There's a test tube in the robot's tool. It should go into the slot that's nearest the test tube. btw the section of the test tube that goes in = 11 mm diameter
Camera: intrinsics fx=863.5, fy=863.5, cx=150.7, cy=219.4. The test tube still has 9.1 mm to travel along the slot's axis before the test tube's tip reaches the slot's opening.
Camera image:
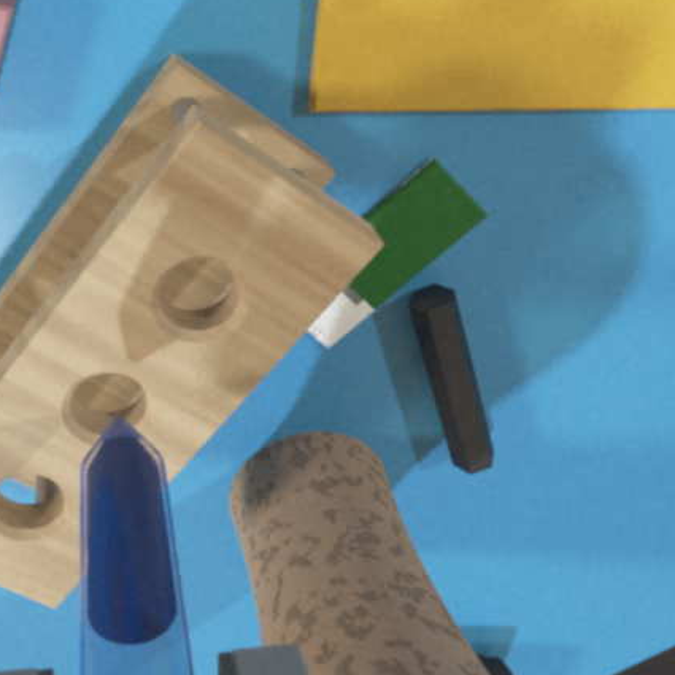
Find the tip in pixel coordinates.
[119, 426]
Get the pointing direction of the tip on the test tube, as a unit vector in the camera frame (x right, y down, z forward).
[-0.07, -0.37, 0.92]
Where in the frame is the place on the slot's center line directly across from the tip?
[111, 451]
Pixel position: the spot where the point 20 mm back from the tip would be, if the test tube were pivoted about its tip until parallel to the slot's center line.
[127, 537]
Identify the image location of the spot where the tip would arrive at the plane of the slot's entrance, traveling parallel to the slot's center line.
[117, 386]
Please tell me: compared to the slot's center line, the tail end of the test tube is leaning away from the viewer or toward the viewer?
Toward
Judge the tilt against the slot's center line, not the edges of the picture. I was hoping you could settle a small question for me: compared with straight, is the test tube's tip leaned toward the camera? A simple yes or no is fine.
No
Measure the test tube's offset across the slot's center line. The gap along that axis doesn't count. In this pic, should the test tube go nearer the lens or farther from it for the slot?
Farther
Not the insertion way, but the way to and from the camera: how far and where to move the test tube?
4.3 mm farther from the camera
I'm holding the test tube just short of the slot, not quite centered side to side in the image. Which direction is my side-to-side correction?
Leftward.
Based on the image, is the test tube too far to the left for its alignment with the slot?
No
